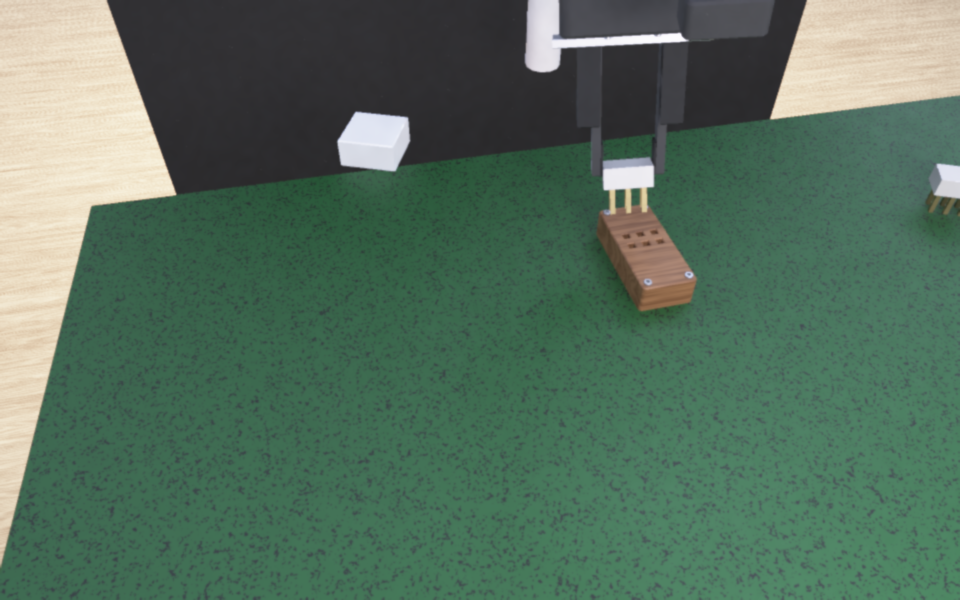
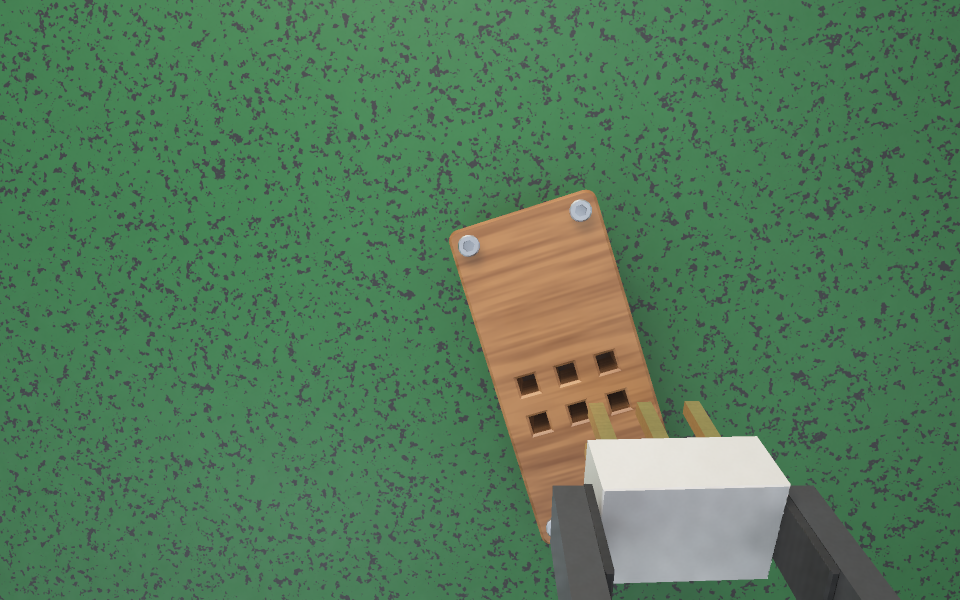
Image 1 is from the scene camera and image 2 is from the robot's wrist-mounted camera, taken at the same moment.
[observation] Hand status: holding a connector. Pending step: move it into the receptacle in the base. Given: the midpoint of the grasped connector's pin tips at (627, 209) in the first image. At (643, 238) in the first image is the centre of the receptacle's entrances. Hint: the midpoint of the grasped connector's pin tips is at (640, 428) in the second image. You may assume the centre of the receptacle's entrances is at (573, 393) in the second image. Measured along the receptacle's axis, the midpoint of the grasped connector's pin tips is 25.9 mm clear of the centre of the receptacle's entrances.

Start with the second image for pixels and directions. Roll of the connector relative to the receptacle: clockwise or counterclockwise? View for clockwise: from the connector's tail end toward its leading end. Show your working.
Across its leading end, its midline runs from (586, 429) to (694, 426)
Matched to the receptacle, that would run from (587, 443) to (694, 412)
So it's rolled about 18° clockwise
Answer: Clockwise

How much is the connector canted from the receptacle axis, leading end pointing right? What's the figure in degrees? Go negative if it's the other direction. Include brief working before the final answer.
Leading end at (640, 428)
30 mm back along its center line: (677, 511)
If it were straight, that would be at (662, 468)
The difference has a component of 18.1 px right
At about 4.87 px/mm, that's 18.1 / 4.87 = 3.7 mm
Its tail end leans asin(3.7 / 30) = 7° that way, so its leading end points left
Answer: -7

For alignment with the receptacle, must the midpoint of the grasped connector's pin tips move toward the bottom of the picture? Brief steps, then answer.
Leading end at (640, 428), receptacle at (573, 393)
Gap along the axis ≈ 25.9 mm
Pushed straight in, it lands at (627, 403)
Its miss has a component of 8.6 px toward the bottom of the picture
Scale that way ≈ 3.36 px/mm
Offset = 8.6 / 3.36 = 2.6 mm
Answer: No

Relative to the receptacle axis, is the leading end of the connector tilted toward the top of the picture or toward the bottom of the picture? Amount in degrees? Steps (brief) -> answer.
Leading end at (640, 428)
30 mm back along its center line: (677, 511)
If it were straight, that would be at (662, 468)
The difference has a component of 45.8 px toward the bottom of the picture
At about 4.63 px/mm, that's 45.8 / 4.63 = 9.9 mm
Its tail end leans asin(9.9 / 30) = 19° that way, so its leading end points toward the top of the picture
Answer: Up, 19°

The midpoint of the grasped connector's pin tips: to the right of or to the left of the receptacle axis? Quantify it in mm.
Right, 15.6 mm

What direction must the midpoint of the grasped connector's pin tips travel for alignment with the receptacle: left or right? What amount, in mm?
Left, 15.6 mm

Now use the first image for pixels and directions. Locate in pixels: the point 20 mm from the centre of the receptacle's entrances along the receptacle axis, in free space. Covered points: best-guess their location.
(647, 218)

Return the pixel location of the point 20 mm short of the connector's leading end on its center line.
(627, 185)

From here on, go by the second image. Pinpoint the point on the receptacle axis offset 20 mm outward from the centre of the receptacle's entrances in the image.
(577, 410)

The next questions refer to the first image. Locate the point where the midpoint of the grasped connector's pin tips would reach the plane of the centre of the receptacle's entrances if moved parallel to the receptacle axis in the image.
(623, 235)
